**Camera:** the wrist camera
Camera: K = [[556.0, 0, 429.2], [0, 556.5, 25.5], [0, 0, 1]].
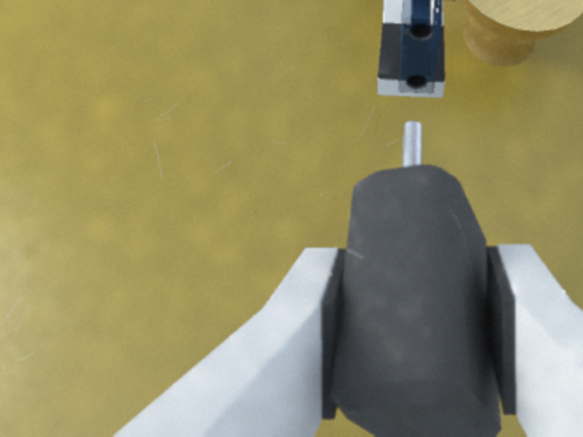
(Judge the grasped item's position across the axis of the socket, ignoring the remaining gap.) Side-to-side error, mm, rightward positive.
1.7 mm

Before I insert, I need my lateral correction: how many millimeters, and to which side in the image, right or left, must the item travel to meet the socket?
1.7 mm, left

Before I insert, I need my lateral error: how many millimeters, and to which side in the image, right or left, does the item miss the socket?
1.7 mm, right

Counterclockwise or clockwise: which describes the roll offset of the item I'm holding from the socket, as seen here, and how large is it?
Counterclockwise, 20°.

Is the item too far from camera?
Yes

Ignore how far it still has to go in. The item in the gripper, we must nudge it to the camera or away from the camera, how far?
To the camera, 8.4 mm.

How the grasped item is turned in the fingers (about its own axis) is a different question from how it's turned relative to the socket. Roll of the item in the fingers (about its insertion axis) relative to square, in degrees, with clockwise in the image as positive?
-16°

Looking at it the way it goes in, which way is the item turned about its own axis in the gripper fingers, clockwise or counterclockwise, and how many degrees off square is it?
16° counterclockwise
